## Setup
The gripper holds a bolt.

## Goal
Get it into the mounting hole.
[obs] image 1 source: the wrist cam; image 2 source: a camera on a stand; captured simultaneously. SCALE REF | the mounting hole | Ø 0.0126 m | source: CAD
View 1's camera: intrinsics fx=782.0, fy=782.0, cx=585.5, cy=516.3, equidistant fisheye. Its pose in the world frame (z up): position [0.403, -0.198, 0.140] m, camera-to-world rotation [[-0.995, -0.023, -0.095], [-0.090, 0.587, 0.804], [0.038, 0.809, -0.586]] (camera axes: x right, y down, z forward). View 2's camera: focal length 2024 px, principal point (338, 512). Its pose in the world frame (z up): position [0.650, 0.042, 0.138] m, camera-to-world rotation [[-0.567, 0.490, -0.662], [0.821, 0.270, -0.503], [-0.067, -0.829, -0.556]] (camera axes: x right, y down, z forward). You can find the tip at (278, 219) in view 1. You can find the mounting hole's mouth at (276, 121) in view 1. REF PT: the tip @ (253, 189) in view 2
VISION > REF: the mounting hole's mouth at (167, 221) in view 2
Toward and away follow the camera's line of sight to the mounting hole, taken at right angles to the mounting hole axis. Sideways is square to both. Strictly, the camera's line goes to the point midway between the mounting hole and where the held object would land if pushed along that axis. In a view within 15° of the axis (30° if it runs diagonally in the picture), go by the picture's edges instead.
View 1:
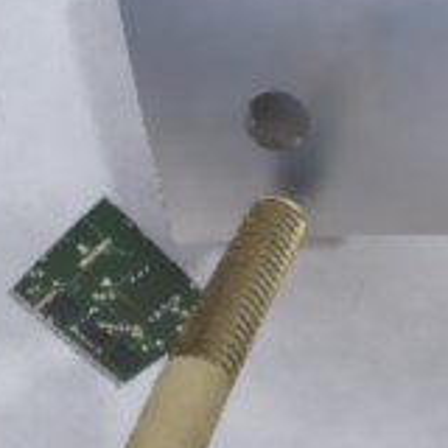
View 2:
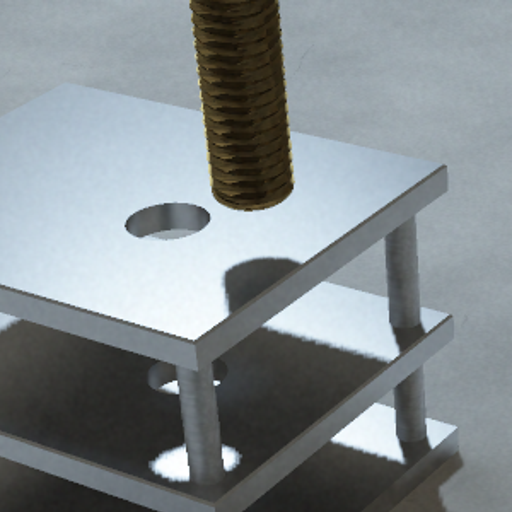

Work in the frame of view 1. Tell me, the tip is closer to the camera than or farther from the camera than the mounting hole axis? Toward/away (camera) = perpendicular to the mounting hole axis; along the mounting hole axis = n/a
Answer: Farther
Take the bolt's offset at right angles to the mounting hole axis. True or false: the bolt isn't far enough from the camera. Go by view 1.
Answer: False
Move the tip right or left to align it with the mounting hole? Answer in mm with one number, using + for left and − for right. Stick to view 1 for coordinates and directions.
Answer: 9.2
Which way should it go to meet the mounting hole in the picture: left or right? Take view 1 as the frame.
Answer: Left
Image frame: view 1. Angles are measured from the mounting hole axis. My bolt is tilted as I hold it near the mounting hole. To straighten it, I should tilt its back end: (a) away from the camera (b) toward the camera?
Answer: b
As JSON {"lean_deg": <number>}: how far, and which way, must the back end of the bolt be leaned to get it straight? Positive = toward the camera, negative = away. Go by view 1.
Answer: {"lean_deg": 8}
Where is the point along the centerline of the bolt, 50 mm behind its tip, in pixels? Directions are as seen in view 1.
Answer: (171, 436)
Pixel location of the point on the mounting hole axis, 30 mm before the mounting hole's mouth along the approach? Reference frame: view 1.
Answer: (224, 208)
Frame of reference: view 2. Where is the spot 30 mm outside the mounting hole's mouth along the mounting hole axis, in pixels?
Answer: (142, 23)
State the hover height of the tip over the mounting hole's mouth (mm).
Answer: 8.2 mm
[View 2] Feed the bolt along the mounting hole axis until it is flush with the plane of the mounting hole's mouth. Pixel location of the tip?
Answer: (258, 242)
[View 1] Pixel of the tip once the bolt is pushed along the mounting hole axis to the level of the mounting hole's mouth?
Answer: (289, 196)
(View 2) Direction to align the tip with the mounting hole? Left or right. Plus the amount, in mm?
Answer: Left, 12.6 mm
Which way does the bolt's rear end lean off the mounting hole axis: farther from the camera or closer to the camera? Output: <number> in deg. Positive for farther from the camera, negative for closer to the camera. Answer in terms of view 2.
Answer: -8
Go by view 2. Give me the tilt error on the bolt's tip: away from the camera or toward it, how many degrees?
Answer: Away from the camera, 8°
